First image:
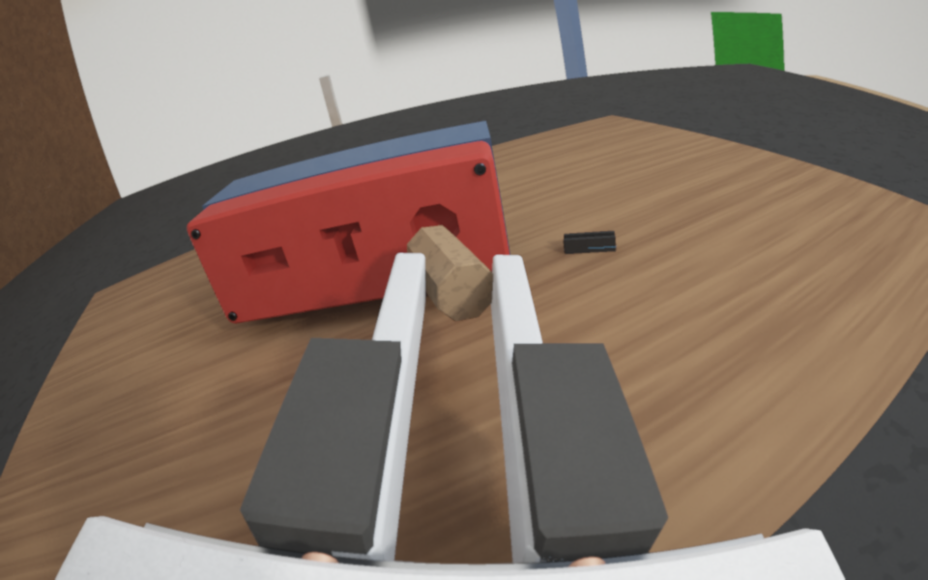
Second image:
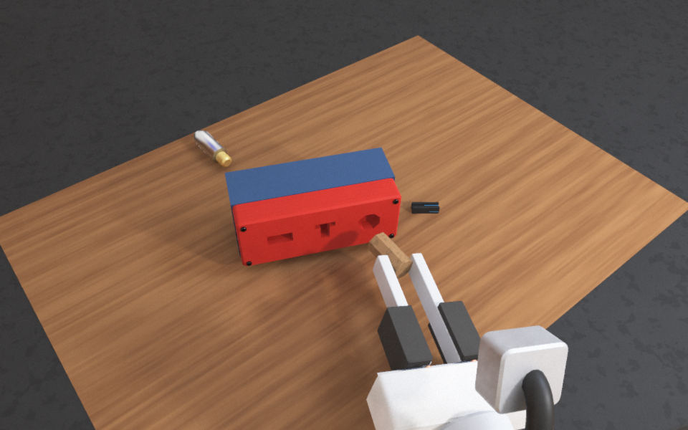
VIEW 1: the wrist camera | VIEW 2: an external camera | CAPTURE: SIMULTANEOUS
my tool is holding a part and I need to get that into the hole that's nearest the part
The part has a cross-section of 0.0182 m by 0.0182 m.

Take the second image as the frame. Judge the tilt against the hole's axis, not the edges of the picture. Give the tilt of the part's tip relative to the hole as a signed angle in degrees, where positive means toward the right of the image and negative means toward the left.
-20°
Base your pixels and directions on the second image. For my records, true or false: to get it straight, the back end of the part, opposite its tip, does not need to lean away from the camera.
True
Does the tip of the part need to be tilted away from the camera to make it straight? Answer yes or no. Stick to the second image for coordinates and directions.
yes
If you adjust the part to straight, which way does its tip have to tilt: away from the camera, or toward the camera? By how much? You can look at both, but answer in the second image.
Away from the camera, 6 degrees
